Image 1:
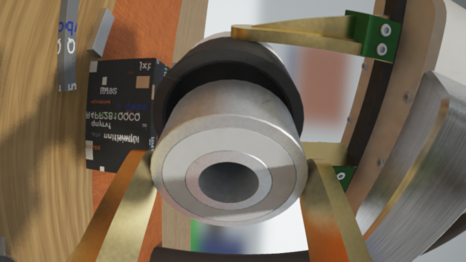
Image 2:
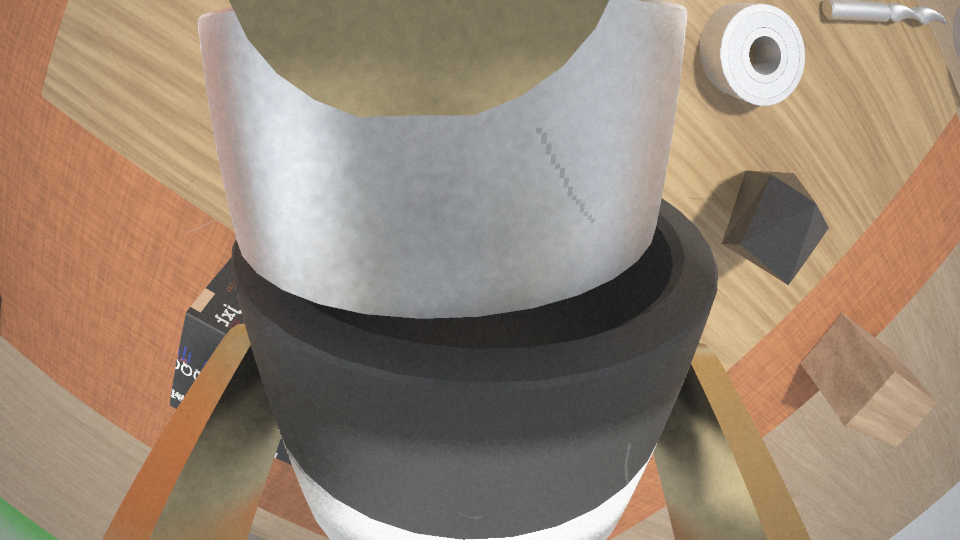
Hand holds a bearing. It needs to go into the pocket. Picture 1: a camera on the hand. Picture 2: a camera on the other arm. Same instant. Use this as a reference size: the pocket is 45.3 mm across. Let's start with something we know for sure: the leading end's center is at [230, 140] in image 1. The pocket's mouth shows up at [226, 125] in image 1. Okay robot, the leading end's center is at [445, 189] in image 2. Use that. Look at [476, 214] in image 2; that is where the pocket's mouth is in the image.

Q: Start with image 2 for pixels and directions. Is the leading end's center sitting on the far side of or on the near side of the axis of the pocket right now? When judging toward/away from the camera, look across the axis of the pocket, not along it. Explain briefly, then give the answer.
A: Image 2: leading end at [445, 189], pocket at [476, 214]
Image 1: leading end at [230, 140], pocket at [226, 125]
Let g be the gap along the axis, d the offset away from image 2's camera, and s the offset to the right in image 2
s ≈ -3.6 mm
In image 2 it looks 2.5 mm out along the axis: 0.91 g + 0.41 d + 0.01 s = 2.5
In image 1 it looks 2.2 mm across the axis (right is positive): -0.99 d - 0.13 s = 2.2
Solving: g = 3.6 mm, d = -1.7 mm
Answer: Near side
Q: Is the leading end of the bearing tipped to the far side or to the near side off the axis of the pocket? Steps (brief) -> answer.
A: If it were straight, the bearing would be seen about 69° from end-on
It's seen about 67° from end-on
Its back end leans 69 - 67 = 2° to the near side, so its leading end points to the far side
Answer: Far side
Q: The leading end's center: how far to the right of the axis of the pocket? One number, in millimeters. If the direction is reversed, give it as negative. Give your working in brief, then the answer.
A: Leading end at [445, 189], pocket at [476, 214]
Gap along the axis ≈ 3.6 mm
Pushed straight in, it lands at [444, 219]
Its miss has a component of 32.0 px left
Scale that way ≈ 8.87 px/mm
Offset = 32.0 / 8.87 = 3.6 mm
Answer: -3.6
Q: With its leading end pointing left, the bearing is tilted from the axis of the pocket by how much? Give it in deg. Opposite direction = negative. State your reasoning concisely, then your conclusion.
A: Leading end at [445, 189]
10 mm back along its center line: [443, 98]
If it were straight, that would be at [446, 98]
The difference has a component of 3.4 px left
At about 9.96 px/mm, that's 3.4 / 9.96 = 0.3 mm
Its back end leans asin(0.3 / 10) = 2° that way, so its leading end points right
Answer: -2
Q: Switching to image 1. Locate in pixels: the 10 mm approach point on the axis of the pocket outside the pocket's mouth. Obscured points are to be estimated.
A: [224, 141]
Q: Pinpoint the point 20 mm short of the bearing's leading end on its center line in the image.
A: [228, 182]
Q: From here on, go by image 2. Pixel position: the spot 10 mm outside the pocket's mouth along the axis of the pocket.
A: [480, 129]
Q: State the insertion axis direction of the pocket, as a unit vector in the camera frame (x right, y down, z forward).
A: [-0.04, 0.86, 0.51]
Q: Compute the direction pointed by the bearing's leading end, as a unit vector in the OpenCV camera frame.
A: [-0.01, 0.85, 0.53]
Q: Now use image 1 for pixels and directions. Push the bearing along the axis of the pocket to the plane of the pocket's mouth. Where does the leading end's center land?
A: [231, 134]
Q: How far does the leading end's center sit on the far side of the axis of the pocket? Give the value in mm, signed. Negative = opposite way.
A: 3.4
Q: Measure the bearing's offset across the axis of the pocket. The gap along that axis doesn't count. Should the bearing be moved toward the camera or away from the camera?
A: toward the camera
